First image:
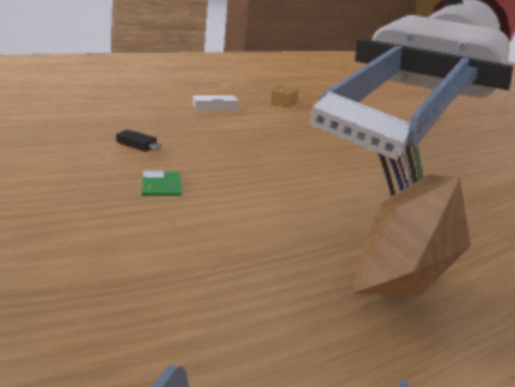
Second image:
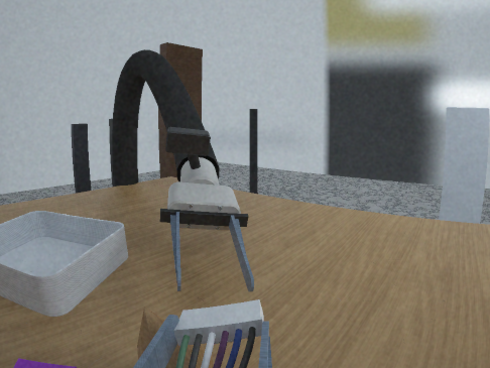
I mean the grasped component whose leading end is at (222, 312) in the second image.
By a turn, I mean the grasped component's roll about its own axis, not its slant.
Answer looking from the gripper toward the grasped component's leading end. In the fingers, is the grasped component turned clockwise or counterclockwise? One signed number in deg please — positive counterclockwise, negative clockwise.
11
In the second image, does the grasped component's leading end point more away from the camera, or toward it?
Away
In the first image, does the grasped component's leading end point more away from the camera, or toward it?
Toward
